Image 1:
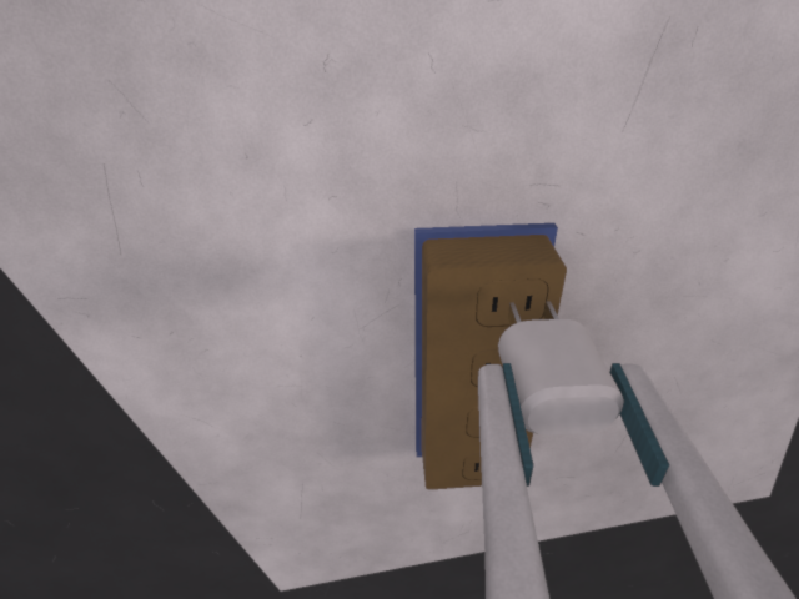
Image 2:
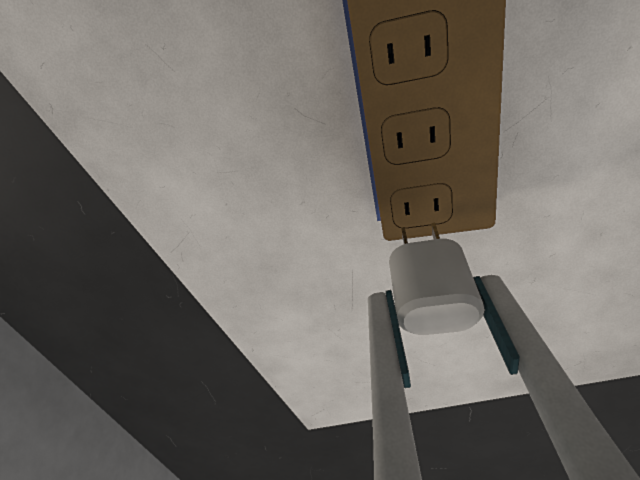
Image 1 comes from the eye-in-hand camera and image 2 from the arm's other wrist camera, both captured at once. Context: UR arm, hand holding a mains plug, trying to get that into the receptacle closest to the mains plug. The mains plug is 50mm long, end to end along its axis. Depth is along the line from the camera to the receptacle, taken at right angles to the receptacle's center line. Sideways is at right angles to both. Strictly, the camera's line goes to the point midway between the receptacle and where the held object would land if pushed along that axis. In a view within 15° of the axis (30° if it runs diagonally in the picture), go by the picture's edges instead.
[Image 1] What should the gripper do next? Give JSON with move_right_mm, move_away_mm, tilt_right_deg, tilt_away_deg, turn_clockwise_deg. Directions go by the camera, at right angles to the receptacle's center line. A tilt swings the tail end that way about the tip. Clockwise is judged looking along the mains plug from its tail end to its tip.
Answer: {"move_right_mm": -4.8, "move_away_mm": 3.4, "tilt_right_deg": 1, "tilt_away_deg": 2, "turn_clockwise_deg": 0}
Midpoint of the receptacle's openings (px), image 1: (511,303)
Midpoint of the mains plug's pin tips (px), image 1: (528,308)
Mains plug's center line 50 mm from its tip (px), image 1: (573,415)
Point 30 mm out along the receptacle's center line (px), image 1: (533,357)
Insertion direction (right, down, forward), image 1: [-0.08, -0.59, 0.80]
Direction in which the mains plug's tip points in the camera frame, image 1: [-0.06, -0.57, 0.82]
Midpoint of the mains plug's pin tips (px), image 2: (418,230)
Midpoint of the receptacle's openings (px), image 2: (421,206)
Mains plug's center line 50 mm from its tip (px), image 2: (440,319)
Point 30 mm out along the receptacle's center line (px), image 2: (431,247)
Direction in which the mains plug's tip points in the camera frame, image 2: [0.05, -0.61, 0.79]
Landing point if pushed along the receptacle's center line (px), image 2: (415,217)
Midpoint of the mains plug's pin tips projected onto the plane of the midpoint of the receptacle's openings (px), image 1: (521,292)
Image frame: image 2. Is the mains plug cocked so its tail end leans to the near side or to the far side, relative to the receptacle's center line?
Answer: Far side
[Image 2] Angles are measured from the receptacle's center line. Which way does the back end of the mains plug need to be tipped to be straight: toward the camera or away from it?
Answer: The back end needs to be tipped toward the camera.
